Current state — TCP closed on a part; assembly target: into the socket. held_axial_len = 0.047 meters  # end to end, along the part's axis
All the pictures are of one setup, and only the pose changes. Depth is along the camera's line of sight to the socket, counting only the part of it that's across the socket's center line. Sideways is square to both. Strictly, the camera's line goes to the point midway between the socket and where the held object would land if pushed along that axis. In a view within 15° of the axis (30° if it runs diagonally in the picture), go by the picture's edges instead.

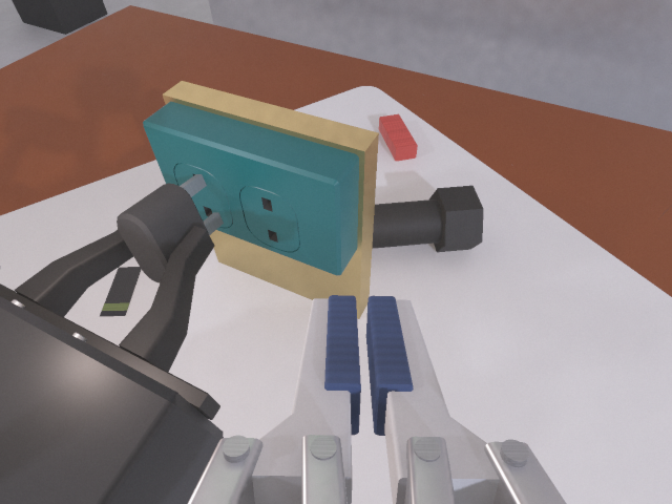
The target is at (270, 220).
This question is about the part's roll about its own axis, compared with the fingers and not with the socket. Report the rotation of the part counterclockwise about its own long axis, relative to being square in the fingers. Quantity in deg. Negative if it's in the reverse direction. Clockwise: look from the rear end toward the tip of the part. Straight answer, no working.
17

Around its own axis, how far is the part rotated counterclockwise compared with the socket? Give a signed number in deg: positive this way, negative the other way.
19
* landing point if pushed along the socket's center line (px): (213, 196)
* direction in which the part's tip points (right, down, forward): [0.43, -0.58, 0.69]

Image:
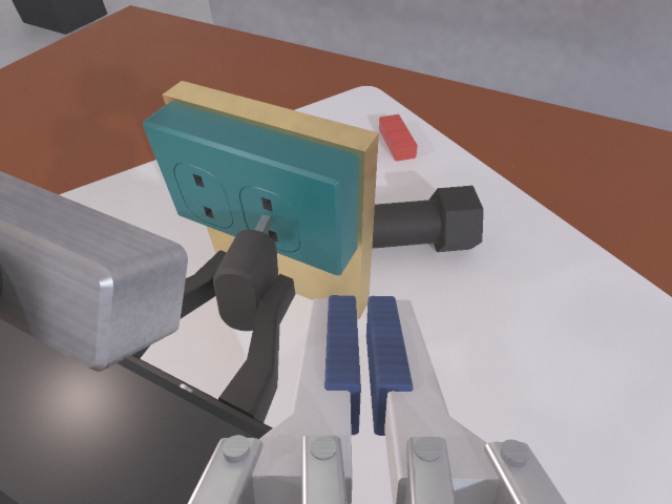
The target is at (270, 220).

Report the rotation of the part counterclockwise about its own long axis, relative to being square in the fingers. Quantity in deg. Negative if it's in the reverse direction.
2

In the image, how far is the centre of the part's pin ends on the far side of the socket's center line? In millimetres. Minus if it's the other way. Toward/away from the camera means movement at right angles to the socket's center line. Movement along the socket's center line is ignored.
9

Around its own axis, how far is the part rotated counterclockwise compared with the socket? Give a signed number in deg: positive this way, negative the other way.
0
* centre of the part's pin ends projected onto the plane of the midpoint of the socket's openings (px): (271, 234)
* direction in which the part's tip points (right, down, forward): [0.17, -0.62, 0.76]

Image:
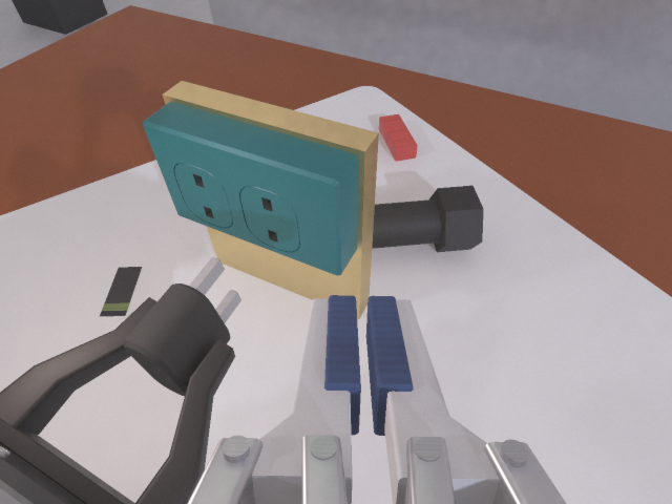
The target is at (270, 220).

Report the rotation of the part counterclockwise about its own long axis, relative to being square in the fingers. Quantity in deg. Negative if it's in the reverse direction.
21

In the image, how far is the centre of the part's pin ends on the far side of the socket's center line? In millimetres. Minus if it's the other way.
-6

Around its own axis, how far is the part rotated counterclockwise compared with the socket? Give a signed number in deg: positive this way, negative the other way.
8
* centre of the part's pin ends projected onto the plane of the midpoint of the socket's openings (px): (277, 218)
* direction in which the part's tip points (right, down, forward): [0.44, -0.71, 0.55]

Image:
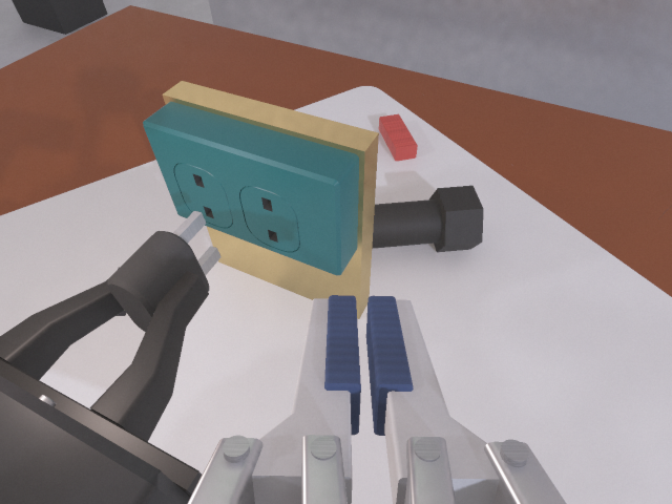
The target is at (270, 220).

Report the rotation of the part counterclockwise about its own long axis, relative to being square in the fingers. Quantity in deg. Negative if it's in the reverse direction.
0

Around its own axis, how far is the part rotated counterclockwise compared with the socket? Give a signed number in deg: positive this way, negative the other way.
6
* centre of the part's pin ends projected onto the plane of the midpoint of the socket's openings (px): (241, 199)
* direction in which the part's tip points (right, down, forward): [0.43, -0.68, 0.59]

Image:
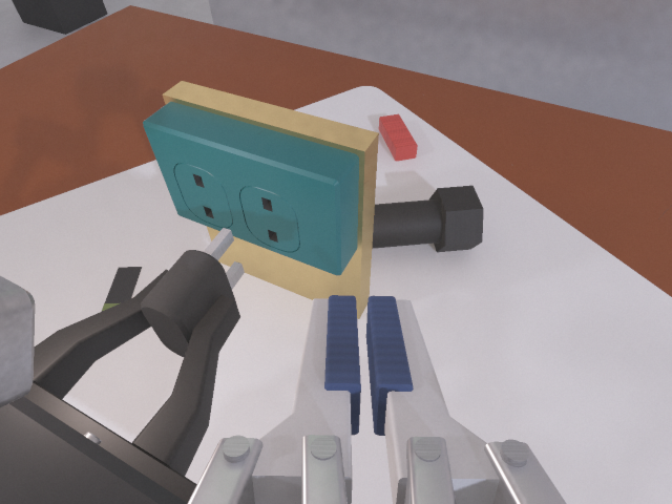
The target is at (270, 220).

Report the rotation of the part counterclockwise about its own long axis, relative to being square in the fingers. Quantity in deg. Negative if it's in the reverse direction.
2

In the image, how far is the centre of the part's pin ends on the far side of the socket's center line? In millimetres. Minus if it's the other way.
-5

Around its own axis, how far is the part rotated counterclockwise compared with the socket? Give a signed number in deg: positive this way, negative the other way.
2
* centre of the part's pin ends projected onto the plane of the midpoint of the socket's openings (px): (267, 211)
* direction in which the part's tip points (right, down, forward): [0.40, -0.69, 0.60]

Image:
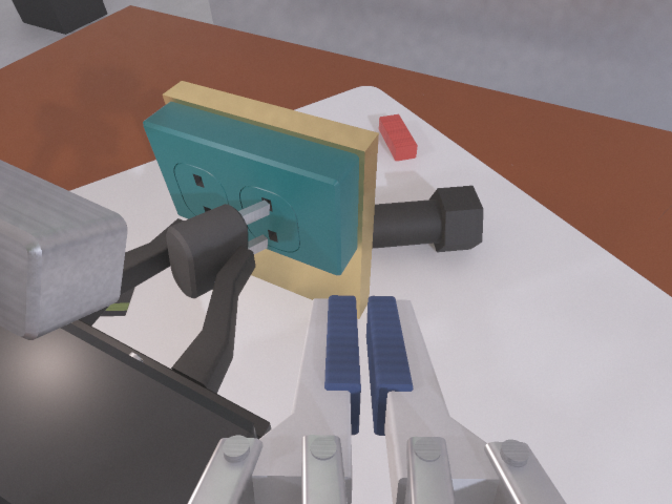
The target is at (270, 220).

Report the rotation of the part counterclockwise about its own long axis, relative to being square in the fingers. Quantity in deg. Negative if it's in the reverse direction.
-2

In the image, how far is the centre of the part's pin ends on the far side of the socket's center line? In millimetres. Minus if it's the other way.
0

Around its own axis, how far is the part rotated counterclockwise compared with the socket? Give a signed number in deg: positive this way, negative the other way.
-5
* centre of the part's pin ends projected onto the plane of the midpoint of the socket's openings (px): (270, 220)
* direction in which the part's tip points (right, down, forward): [0.71, -0.41, 0.57]

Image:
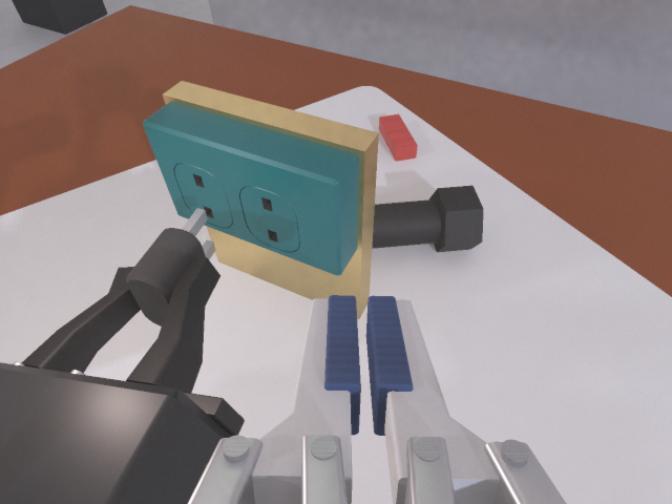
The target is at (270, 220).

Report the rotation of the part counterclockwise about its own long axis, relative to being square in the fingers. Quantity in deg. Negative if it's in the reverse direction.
-23

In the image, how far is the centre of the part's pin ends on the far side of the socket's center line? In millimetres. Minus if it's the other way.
15

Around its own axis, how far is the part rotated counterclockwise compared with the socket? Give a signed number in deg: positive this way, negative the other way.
-2
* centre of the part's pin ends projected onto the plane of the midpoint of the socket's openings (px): (229, 206)
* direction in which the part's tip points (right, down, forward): [0.30, -0.72, 0.63]

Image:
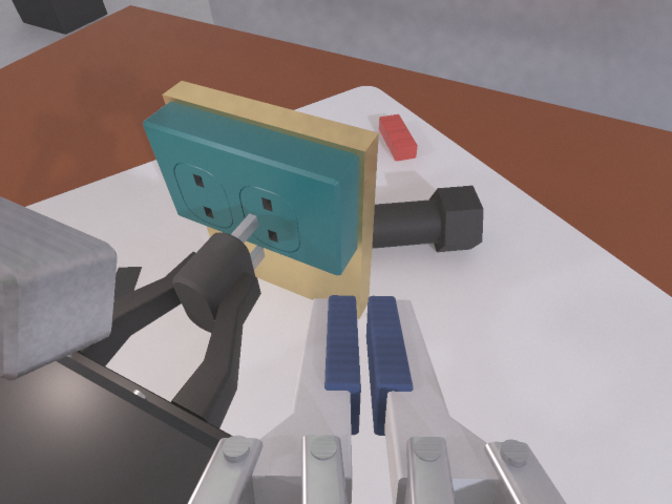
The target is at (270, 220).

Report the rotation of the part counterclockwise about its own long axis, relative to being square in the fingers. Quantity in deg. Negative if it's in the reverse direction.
0

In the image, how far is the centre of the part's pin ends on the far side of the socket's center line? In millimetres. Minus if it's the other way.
0

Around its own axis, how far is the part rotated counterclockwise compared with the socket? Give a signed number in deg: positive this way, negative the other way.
0
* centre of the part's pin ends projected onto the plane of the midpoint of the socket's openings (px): (270, 220)
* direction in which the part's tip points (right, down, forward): [0.45, -0.68, 0.58]
